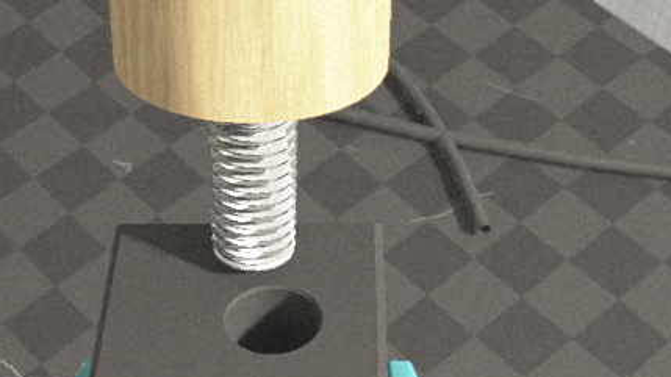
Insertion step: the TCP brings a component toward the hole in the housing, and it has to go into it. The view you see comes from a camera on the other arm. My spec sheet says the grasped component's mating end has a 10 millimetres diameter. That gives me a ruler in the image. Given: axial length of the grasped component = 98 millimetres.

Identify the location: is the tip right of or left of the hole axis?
left
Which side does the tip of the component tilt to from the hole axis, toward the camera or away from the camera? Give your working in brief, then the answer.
Tip at [253, 249]
20 mm back along its center line: [251, 92]
If it were straight, that would be at [243, 103]
The difference has a component of 12.6 px away from the camera
At about 5.39 px/mm, that's 12.6 / 5.39 = 2.3 mm
Its back end leans asin(2.3 / 20) = 7° that way, so its tip points toward the camera
Answer: toward
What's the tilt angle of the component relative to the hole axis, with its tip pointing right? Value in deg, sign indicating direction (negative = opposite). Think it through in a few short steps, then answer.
Tip at [253, 249]
20 mm back along its center line: [251, 92]
If it were straight, that would be at [243, 103]
The difference has a component of 8.6 px right
At about 9.36 px/mm, that's 8.6 / 9.36 = 0.9 mm
Its back end leans asin(0.9 / 20) = 3° that way, so its tip points left
Answer: -3
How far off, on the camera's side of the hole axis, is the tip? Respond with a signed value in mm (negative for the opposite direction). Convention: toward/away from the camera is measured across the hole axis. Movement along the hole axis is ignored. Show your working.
Tip at [253, 249], hole at [272, 318]
Gap along the axis ≈ 1.1 mm
Pushed straight in, it lands at [254, 256]
Its miss has a component of 62.9 px away from the camera
Scale that way ≈ 5.79 px/mm
Offset = 62.9 / 5.79 = 10.9 mm
Answer: -10.9
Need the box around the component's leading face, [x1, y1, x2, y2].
[213, 227, 293, 272]
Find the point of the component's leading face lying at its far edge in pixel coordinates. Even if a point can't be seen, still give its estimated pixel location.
[252, 227]
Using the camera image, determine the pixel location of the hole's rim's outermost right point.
[319, 316]
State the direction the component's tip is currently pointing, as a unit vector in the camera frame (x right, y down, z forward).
[-0.02, 0.72, 0.69]
